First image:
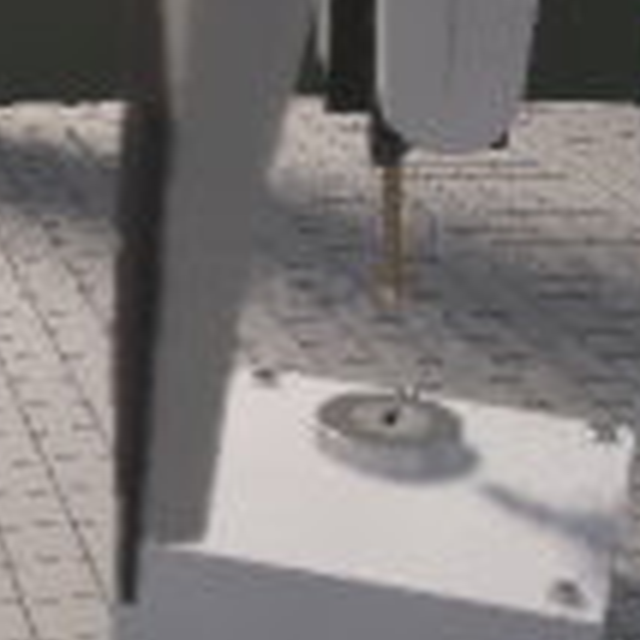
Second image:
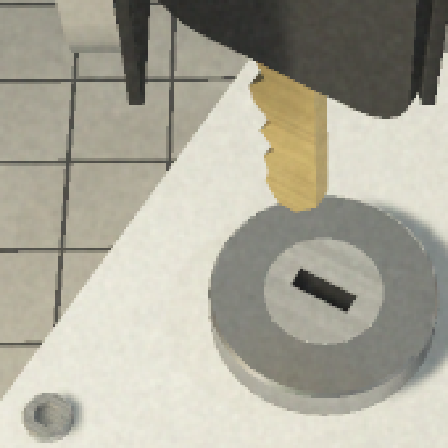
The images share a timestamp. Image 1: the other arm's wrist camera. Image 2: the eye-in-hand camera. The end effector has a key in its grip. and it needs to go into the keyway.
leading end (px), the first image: (390, 300)
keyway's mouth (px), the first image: (390, 418)
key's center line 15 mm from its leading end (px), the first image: (393, 207)
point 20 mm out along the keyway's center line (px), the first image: (401, 298)
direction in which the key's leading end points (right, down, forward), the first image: [0.04, 0.86, 0.51]
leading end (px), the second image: (292, 199)
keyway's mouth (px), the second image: (323, 290)
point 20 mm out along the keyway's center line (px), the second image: (328, 187)
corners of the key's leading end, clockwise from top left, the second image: (289, 186), (307, 195), (295, 212), (278, 203)
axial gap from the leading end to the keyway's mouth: 18.6 mm
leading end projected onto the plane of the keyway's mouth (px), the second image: (291, 293)
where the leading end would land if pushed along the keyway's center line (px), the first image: (381, 410)

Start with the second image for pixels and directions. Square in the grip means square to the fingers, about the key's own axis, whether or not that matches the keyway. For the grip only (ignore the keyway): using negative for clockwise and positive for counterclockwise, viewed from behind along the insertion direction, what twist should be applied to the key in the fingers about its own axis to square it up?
31°

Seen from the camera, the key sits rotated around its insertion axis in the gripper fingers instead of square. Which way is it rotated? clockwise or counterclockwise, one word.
clockwise

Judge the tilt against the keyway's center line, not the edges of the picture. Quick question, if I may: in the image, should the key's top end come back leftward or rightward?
It should come back 2° rightward.

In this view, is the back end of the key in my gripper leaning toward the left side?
Yes

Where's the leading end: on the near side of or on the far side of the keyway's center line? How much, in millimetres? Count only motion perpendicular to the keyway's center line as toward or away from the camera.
0.5 mm to the near side

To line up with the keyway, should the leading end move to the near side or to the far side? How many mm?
0.5 mm to the far side

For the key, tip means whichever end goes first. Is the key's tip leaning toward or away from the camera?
It's leaning away from the camera.
